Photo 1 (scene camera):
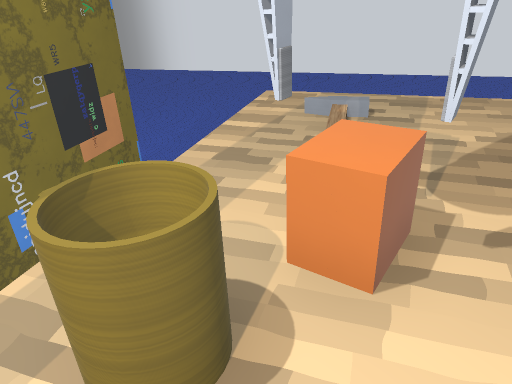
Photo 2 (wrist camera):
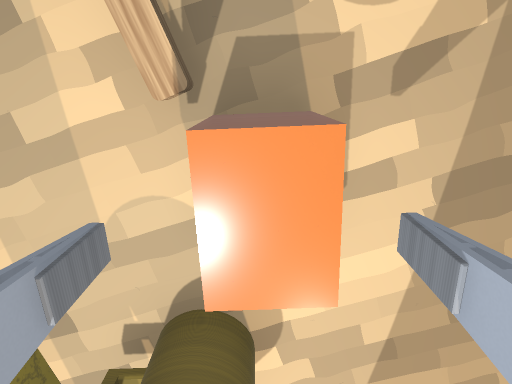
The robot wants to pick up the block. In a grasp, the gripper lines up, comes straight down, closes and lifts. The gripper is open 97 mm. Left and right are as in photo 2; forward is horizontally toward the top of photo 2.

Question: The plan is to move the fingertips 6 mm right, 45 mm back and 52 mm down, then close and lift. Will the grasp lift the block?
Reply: Yes

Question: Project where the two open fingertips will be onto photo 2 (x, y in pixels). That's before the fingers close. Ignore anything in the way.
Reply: (175, 274) and (356, 268)

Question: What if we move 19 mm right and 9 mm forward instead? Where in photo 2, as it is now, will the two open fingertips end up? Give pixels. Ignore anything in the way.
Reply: (163, 216) and (461, 207)

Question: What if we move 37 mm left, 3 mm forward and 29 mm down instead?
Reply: (50, 203) and (281, 195)

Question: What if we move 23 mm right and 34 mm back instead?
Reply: (184, 325) and (448, 318)
